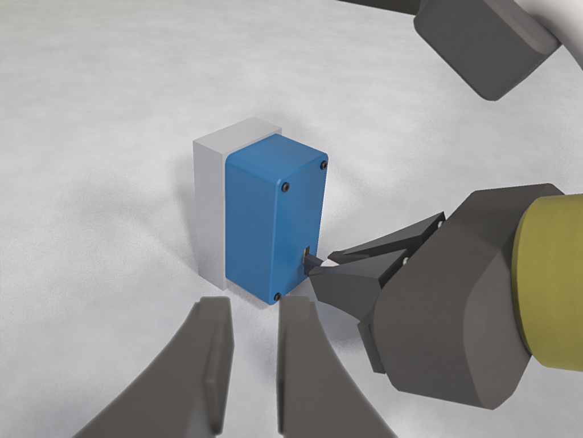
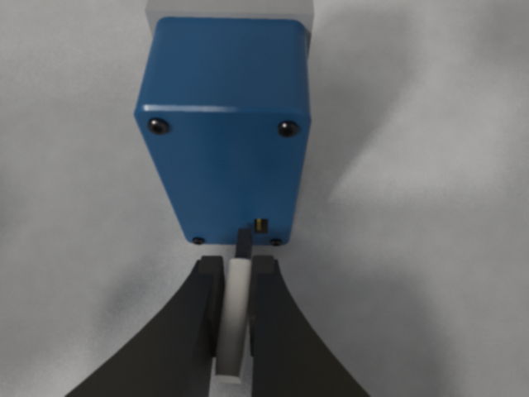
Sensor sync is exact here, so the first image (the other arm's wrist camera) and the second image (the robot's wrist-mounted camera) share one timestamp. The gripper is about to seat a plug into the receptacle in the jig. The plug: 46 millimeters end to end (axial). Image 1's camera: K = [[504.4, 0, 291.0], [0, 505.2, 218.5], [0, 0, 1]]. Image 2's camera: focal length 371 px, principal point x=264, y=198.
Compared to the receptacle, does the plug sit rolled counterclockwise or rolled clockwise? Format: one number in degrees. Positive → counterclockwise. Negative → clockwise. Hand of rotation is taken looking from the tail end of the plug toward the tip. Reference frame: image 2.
1

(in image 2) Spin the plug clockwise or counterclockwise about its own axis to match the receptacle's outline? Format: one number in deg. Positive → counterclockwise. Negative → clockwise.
-1

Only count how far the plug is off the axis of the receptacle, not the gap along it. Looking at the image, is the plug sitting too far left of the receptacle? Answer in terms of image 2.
Yes

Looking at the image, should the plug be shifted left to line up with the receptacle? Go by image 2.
No

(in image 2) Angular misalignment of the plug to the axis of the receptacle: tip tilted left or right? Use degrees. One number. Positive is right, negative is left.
4

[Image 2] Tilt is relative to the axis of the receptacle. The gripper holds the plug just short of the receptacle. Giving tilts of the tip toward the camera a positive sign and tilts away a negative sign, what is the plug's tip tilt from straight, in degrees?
-3°

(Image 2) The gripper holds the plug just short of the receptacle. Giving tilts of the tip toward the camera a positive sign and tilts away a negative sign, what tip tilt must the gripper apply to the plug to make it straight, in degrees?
+3°

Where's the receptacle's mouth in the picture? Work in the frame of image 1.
x=306, y=256

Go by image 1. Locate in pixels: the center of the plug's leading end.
x=306, y=263

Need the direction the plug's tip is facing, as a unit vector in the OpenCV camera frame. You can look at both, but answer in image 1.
[-0.74, -0.36, 0.56]

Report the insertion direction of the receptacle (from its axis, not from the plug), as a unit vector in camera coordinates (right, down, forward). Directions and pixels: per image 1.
[-0.78, -0.39, 0.48]

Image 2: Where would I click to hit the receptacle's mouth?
x=261, y=226

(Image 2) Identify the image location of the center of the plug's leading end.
x=245, y=236

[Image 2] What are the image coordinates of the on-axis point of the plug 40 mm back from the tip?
x=231, y=355

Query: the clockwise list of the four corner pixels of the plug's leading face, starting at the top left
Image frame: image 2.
x=238, y=227, x=251, y=228, x=252, y=244, x=240, y=243

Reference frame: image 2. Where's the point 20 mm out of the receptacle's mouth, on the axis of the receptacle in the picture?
x=260, y=280

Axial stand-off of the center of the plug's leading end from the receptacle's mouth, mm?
4.1 mm

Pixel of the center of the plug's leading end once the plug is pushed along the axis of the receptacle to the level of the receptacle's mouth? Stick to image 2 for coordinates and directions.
x=246, y=226

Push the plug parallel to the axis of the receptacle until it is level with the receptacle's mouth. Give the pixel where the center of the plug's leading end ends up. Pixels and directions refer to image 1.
x=300, y=260

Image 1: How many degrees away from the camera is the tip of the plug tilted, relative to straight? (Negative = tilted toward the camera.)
5°

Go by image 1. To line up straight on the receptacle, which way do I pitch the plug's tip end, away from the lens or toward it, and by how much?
Toward the lens, 5°
